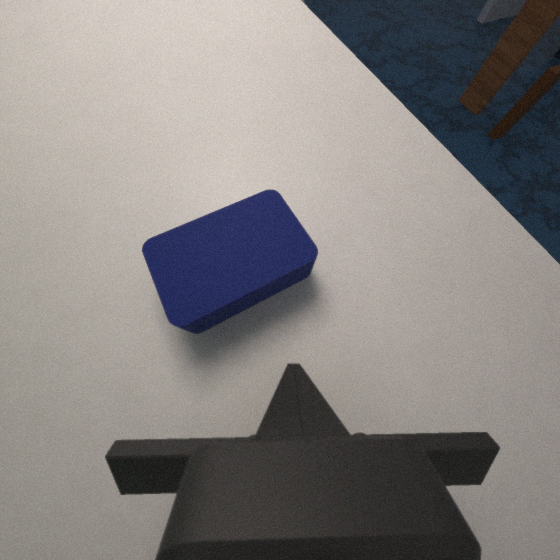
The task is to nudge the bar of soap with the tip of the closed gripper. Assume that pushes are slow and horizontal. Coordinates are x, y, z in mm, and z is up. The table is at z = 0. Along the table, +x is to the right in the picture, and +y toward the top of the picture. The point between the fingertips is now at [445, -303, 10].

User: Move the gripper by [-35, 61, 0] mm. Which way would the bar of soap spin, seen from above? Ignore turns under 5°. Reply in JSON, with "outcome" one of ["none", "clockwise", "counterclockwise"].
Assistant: {"outcome": "none"}

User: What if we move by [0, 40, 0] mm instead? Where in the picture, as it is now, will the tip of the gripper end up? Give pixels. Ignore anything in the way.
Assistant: [292, 297]

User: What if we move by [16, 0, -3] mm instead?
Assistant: [320, 366]
